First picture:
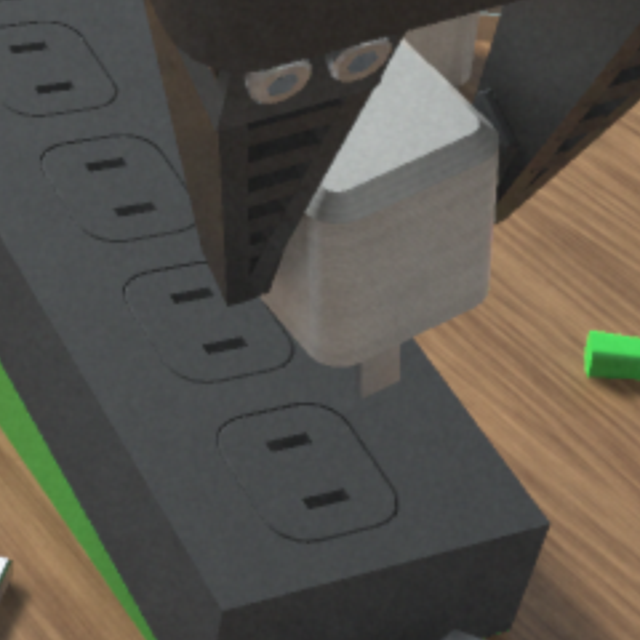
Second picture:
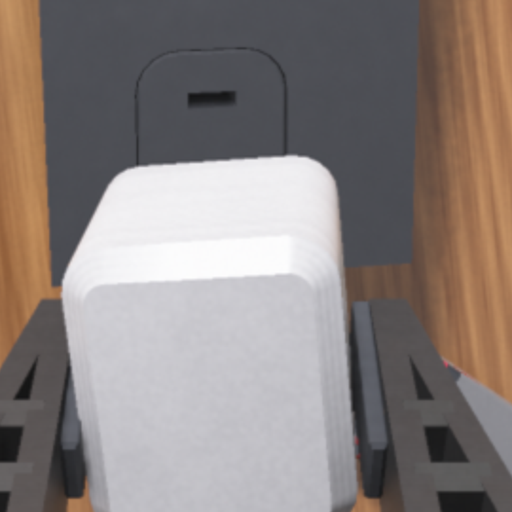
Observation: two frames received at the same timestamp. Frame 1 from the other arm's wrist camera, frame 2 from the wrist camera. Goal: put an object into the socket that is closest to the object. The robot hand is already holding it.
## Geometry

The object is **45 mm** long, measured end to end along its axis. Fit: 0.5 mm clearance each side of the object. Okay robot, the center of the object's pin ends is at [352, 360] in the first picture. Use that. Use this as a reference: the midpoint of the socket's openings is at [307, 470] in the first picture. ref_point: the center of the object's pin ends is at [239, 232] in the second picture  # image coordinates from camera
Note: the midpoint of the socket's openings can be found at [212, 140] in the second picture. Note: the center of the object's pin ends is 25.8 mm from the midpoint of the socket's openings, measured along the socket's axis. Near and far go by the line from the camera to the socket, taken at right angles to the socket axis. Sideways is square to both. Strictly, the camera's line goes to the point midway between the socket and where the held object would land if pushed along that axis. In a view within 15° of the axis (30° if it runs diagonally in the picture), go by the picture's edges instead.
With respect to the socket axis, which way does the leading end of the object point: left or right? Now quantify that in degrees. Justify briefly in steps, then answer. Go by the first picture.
Leading end at [352, 360]
30 mm back along its center line: [350, 194]
If it were straight, that would be at [396, 181]
The difference has a component of 40.9 px left
At about 7.83 px/mm, that's 40.9 / 7.83 = 5.2 mm
Its rear end leans asin(5.2 / 30) = 10° that way, so its leading end points right
=> 10° right

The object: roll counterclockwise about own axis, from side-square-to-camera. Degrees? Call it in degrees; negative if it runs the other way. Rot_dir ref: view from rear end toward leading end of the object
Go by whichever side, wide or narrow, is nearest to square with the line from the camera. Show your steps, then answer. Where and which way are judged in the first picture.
Across its leading end, its midline runs from [333, 369] to [371, 350]
Square to the camera, that would run from [330, 360] to [375, 359]
So it's rolled about 32° counterclockwise
=> 32

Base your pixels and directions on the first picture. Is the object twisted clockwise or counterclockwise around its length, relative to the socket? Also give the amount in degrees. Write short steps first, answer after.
Across its leading end, its midline runs from [333, 369] to [371, 350]
Matched to the socket, that would run from [332, 367] to [372, 352]
So it's rolled about 5° counterclockwise
=> 5° counterclockwise

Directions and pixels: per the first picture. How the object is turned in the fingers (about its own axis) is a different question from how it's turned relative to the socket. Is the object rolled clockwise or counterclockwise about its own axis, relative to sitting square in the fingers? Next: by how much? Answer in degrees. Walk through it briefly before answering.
Across its leading end, its midline runs from [333, 369] to [371, 350]
Square in the fingers, that would run from [332, 367] to [372, 352]
So it's rolled about 6° counterclockwise
=> 6° counterclockwise

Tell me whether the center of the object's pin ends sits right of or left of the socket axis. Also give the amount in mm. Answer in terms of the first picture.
2.7 mm right

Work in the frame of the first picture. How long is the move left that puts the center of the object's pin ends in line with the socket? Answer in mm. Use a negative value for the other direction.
2.7

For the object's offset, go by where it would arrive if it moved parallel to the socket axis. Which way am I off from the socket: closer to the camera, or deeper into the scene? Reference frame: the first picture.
Closer to the camera.

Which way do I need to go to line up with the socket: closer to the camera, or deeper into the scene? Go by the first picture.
Deeper into the scene.

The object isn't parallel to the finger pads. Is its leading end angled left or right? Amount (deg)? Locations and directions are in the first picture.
4° right

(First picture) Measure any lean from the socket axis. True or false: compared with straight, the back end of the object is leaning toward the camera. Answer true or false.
true

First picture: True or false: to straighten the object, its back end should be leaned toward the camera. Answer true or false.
false
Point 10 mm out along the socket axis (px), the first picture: [318, 421]
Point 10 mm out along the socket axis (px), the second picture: [221, 161]
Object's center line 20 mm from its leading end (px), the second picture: [228, 297]
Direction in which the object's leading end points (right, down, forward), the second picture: [0.08, -0.24, 0.97]
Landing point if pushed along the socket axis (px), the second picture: [213, 169]
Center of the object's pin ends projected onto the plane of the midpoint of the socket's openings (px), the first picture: [321, 490]

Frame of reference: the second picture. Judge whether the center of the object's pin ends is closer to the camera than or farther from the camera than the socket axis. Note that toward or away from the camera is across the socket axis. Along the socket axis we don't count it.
Farther

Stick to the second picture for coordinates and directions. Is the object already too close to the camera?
No
